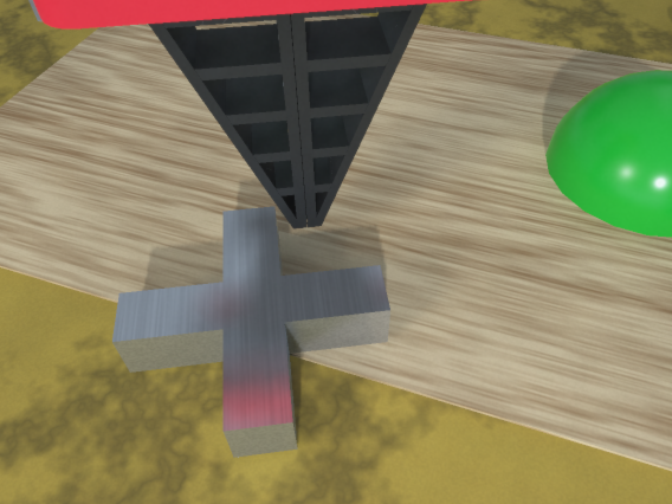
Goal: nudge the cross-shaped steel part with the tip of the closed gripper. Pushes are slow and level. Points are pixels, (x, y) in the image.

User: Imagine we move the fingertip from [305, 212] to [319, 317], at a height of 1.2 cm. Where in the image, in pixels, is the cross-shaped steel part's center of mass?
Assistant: [256, 318]

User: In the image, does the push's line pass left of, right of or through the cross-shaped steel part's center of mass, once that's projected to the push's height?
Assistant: Right of it

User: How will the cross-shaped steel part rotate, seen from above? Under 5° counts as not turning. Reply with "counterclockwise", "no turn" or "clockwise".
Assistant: clockwise
